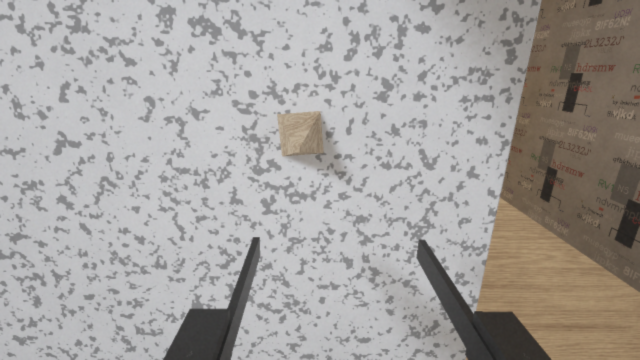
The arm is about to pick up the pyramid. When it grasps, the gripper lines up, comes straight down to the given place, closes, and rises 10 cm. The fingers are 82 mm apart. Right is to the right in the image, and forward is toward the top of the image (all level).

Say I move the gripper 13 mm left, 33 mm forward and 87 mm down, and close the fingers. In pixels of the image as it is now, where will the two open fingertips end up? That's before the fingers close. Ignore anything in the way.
(258, 146) and (368, 148)

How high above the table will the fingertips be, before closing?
27 mm

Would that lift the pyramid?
Yes.
